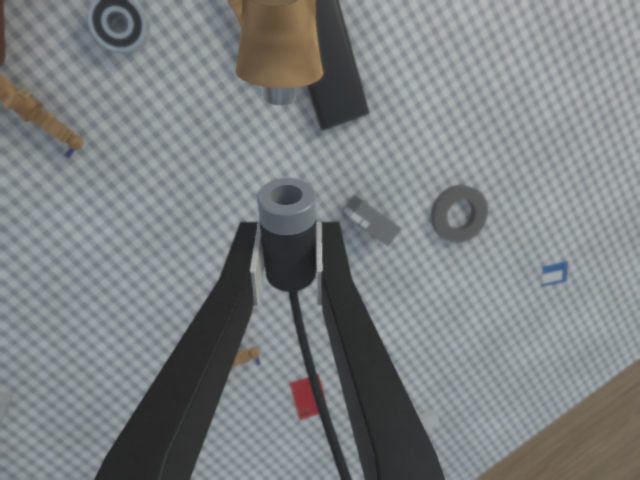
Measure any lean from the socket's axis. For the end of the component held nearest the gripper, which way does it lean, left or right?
right
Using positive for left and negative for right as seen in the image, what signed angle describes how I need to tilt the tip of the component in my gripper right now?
-3°
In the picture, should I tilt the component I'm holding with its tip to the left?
No
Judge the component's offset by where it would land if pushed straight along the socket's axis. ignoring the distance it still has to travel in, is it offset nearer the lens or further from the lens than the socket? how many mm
further from the lens, 2.1 mm
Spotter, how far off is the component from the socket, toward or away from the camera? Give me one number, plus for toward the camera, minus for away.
-2.1 mm
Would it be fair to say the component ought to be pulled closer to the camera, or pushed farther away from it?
pulled
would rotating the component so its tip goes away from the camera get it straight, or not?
yes
